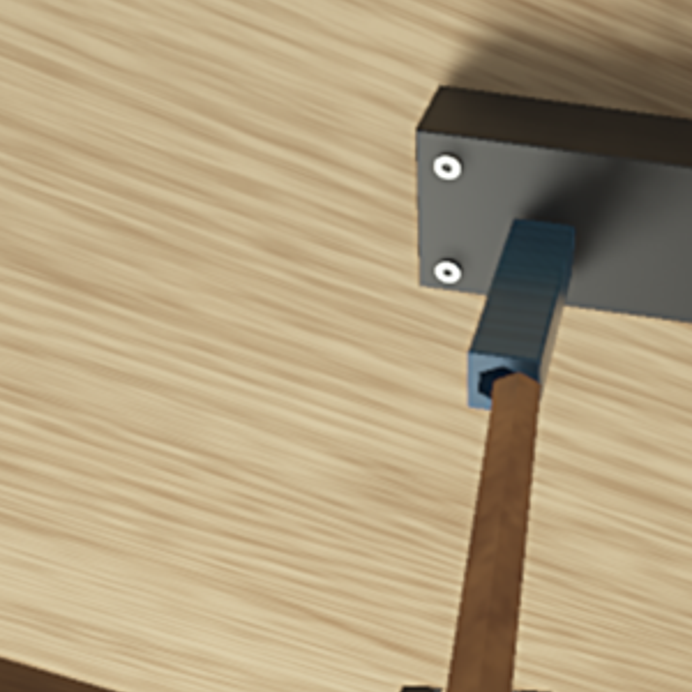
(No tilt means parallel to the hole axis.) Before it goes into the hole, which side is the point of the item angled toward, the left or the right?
It's angled toward the left.
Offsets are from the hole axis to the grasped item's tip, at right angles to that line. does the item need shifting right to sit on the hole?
no
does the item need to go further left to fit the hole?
yes
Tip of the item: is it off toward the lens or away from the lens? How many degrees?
Away from the lens, 9°
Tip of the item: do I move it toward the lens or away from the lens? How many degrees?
Toward the lens, 9°
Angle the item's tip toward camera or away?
toward
